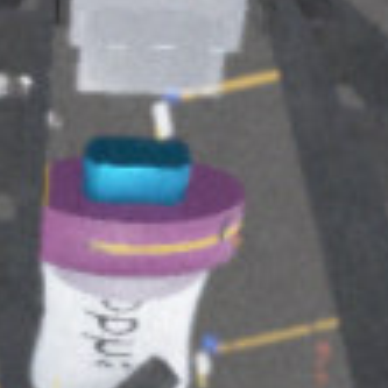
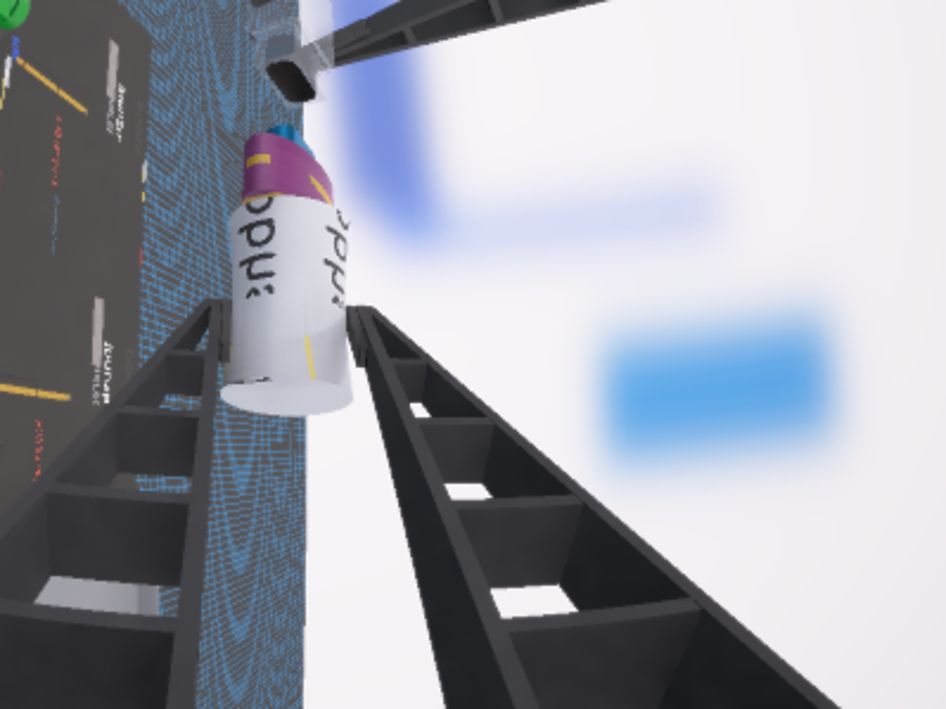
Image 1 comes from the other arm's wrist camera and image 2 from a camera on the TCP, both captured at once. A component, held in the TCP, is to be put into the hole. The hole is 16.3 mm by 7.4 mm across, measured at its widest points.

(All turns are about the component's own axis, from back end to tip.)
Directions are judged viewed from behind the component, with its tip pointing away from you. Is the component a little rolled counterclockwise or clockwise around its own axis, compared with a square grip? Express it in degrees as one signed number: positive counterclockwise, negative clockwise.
28.0
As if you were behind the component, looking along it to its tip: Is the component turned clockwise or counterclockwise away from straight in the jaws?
counterclockwise
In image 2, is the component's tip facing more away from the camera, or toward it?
away
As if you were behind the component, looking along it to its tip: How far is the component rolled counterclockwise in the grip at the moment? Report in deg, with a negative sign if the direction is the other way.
28.0
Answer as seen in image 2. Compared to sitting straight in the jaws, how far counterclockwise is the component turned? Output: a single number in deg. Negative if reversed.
28.0
